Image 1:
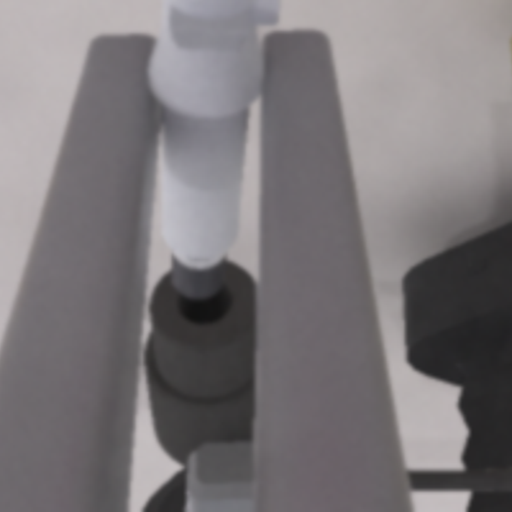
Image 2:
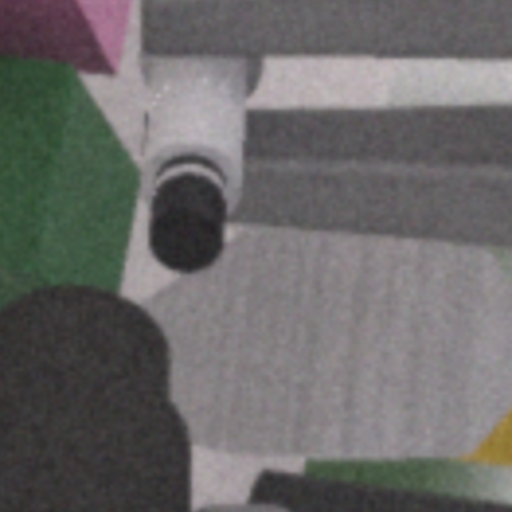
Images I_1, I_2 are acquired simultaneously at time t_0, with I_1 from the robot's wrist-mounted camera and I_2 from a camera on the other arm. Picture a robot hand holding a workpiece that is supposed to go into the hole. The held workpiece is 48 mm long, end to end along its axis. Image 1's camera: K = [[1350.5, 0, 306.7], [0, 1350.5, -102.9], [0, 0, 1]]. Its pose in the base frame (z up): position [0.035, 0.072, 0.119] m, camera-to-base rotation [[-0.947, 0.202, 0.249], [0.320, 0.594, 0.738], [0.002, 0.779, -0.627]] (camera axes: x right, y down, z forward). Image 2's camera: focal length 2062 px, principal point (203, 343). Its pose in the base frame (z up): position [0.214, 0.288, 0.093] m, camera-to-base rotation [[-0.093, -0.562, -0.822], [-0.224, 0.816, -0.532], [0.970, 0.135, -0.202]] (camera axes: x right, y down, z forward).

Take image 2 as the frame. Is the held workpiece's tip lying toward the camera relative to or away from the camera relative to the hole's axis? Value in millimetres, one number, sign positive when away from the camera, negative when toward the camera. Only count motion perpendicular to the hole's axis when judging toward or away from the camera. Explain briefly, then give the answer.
Image 2: tip at (185, 241), hole at (75, 357)
Image 1: tip at (198, 276), hole at (204, 300)
Let g be the gap along the axis, d the offset away from image 2's camera, and s the offset to the right in image 2
s ≈ 7.6 mm
In image 2 it looks 9.3 mm out along the axis: 0.63 g - 0.78 d + 0.03 s = 9.3
In image 1 it looks -0.4 mm across the axis (right is positive): 1.0 d - 0.07 s = -0.4
Solving: g = 14.6 mm, d = 0.1 mm
=> 0.1
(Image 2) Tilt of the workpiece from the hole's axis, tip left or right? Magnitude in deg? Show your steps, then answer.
Tip at (185, 241)
30 mm back along its center line: (200, 68)
If it were straight, that would be at (188, 40)
The difference has a component of 14.3 px right
At about 11.5 px/mm, that's 14.3 / 11.5 = 1.2 mm
Its rear end leans asin(1.2 / 30) = 2° that way, so its tip points left
=> 2° left
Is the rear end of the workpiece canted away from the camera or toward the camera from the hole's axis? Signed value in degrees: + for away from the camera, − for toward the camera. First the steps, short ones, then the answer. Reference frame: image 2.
Tip at (185, 241)
30 mm back along its center line: (200, 68)
If it were straight, that would be at (188, 40)
The difference has a component of 26.7 px away from the camera
At about 10.03 px/mm, that's 26.7 / 10.03 = 2.7 mm
Its rear end leans asin(2.7 / 30) = 5° that way, so its tip points toward the camera
=> 5
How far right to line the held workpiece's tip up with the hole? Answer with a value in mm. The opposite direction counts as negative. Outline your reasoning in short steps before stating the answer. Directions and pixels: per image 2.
Tip at (185, 241), hole at (75, 357)
Gap along the axis ≈ 14.5 mm
Pushed straight in, it lands at (184, 363)
Its miss has a component of 109.2 px right
Scale that way ≈ 14.4 px/mm
Offset = 109.2 / 14.4 = 7.6 mm
=> -7.6
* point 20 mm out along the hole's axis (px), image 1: (193, 187)
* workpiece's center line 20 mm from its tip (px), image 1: (203, 154)
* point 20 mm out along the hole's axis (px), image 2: (88, 195)
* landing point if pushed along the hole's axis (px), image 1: (206, 356)
